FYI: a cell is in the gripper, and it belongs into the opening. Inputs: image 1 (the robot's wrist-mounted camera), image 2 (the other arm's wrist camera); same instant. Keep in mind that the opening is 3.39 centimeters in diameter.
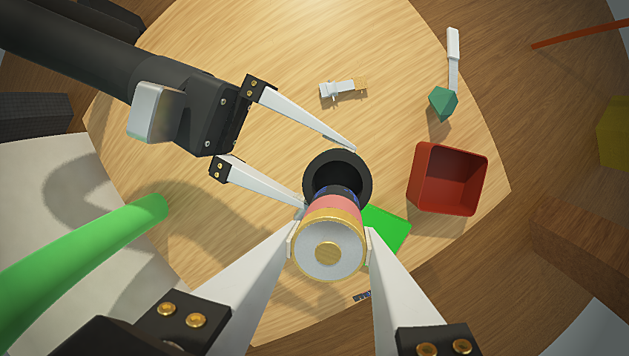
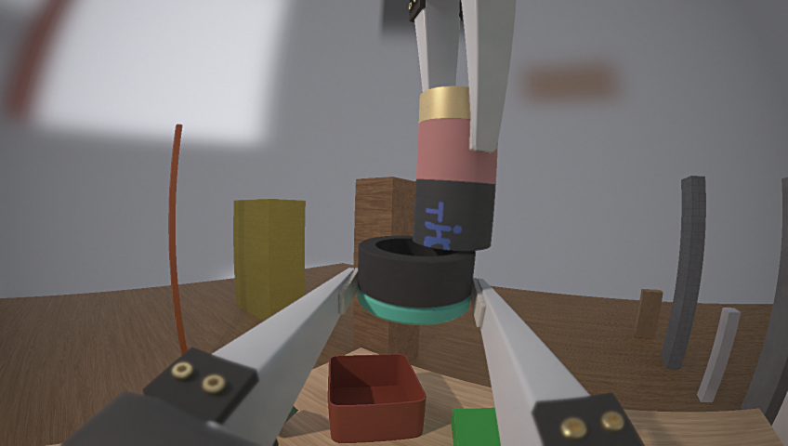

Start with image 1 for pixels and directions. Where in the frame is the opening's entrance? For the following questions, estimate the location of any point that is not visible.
[337, 186]
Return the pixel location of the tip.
[335, 208]
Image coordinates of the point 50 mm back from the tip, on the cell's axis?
[329, 241]
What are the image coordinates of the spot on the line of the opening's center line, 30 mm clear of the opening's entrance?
[335, 198]
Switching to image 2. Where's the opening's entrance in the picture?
[417, 246]
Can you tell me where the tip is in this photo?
[451, 242]
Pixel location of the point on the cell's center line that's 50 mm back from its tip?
[458, 123]
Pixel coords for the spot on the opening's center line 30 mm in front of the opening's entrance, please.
[421, 170]
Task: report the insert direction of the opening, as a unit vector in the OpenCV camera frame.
[-0.05, 0.99, 0.13]
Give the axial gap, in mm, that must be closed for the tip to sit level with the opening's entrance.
1.2 mm
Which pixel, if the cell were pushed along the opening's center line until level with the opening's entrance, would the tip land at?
[451, 245]
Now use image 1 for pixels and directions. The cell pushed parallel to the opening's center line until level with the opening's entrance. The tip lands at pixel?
[335, 208]
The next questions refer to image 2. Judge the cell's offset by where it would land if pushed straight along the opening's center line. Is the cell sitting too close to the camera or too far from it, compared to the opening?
Too far
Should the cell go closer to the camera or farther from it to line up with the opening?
Closer
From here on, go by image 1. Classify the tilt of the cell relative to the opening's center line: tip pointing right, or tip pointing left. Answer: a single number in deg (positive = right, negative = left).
0.0
